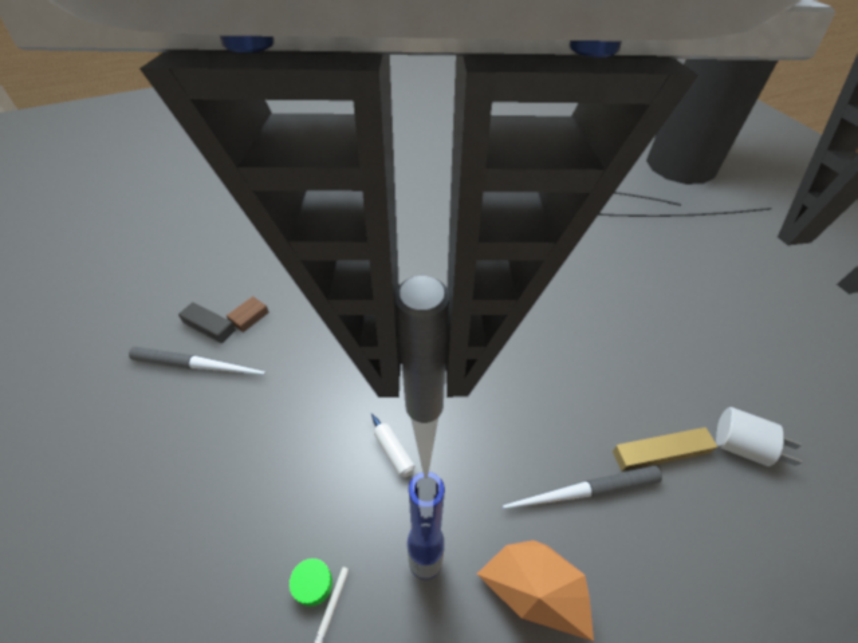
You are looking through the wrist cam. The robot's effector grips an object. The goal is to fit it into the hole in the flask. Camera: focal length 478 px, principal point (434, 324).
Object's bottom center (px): (425, 475)
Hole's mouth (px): (426, 488)
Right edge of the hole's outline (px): (439, 489)
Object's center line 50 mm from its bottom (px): (424, 415)
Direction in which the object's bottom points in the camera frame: [-0.01, 0.59, 0.80]
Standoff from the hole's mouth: 14.9 mm
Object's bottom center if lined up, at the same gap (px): (426, 474)
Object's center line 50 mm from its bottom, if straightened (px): (426, 407)
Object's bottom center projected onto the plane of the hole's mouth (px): (425, 490)
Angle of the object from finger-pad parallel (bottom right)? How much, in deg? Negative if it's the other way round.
1
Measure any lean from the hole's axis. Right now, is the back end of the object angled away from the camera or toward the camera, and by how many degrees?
Toward the camera, 3 degrees
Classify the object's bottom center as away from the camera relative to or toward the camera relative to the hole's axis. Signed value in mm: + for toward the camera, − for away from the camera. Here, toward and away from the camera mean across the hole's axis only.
0.5
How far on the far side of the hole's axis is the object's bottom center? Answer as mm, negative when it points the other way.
-0.5
